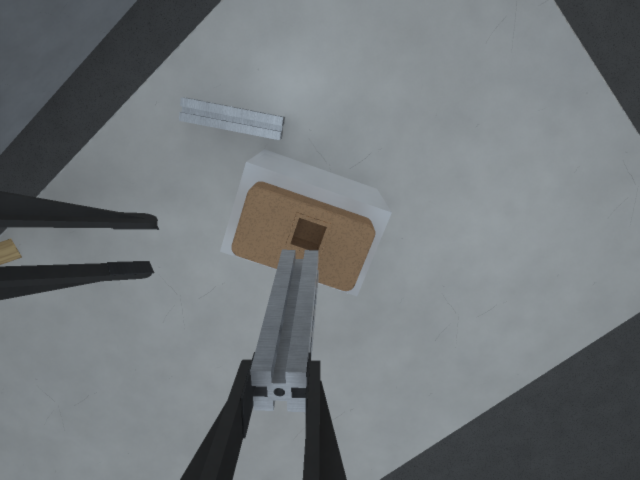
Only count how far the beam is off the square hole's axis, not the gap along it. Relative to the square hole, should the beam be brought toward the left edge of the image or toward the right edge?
It should be brought toward the right edge.
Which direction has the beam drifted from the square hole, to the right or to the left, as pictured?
It has drifted to the left.
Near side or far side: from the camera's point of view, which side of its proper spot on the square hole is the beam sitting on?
Near side
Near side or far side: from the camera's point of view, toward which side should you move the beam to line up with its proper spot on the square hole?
Far side
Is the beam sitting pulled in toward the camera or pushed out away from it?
Pulled in toward the camera, 1.7 mm.
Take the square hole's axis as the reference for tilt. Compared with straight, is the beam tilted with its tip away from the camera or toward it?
It's tilted with its tip toward the camera.
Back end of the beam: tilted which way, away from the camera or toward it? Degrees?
Away from the camera, 10°
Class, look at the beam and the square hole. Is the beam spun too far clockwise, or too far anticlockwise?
anticlockwise
